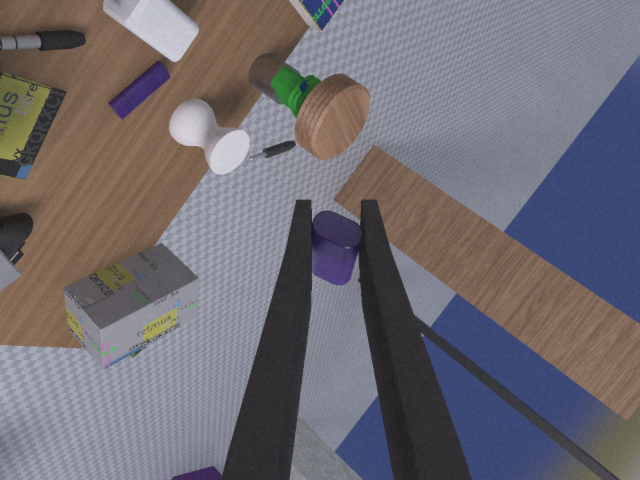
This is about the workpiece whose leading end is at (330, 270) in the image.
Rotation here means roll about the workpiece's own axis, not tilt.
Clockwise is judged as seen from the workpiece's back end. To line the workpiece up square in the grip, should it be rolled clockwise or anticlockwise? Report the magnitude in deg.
Anticlockwise, 26 degrees
